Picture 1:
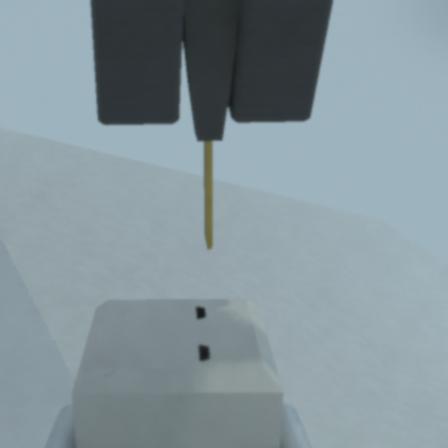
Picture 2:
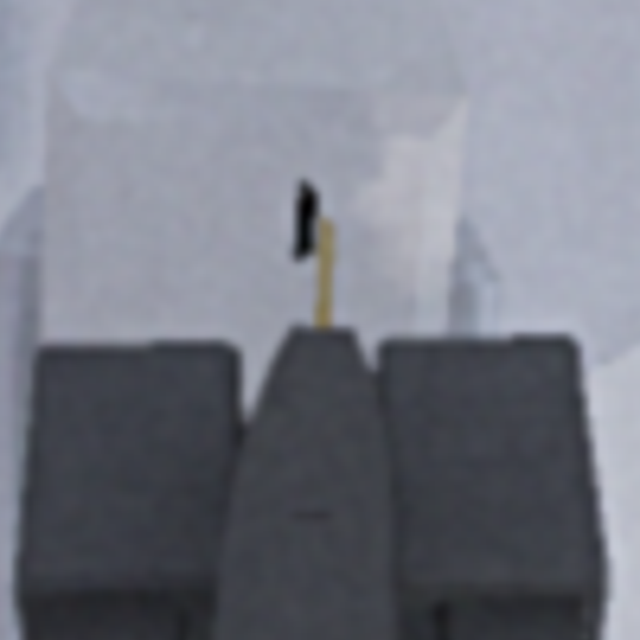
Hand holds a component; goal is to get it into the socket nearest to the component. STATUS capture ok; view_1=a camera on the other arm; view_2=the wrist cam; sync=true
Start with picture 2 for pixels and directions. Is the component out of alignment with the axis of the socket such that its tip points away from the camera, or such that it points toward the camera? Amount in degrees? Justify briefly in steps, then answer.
Tip at x=327, y=247
30 mm back along its center line: x=314, y=516
If it were straight, that would be at x=337, y=448
The difference has a component of 69.5 px away from the camera
At about 20.04 px/mm, that's 69.5 / 20.04 = 3.5 mm
Its rear end leans asin(3.5 / 30) = 7° that way, so its tip points toward the camera
Final answer: toward, 7°
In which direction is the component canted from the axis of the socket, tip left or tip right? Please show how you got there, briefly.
Tip at x=327, y=247
30 mm back along its center line: x=314, y=516
If it were straight, that would be at x=337, y=448
The difference has a component of 26.1 px left
At about 21.87 px/mm, that's 26.1 / 21.87 = 1.2 mm
Its rear end leans asin(1.2 / 30) = 2° that way, so its tip points right
Final answer: right
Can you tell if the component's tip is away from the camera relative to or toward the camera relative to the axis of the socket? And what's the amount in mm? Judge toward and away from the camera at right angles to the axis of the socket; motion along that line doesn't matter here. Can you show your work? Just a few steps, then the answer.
Picture 2: tip at x=327, y=247, socket at x=306, y=222
Picture 1: tip at x=208, y=244, socket at x=200, y=312
Let g be the gap along the axis, d the offset away from picture 2's camera, and s the offset to the right in picture 2
s ≈ 1.2 mm
In picture 2 it looks 1.5 mm out along the axis: 0.29 g + 0.96 d - 0.01 s = 1.5
In picture 1 it looks 9.7 mm out along the axis: 0.93 g - 0.35 d + 0.05 s = 9.7
Solving: g = 9.8 mm, d = -1.4 mm
Final answer: toward, 1.4 mm
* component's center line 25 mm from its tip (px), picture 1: x=207, y=52
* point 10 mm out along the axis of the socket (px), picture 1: x=201, y=245
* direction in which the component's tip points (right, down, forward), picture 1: [0.03, 0.82, 0.57]
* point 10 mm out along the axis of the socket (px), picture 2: x=307, y=273
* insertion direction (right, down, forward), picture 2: [-0.01, -0.38, 0.92]
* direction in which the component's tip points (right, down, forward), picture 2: [0.02, -0.49, 0.87]
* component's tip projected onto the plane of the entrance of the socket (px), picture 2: x=324, y=199
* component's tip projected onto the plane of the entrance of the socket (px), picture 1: x=207, y=308
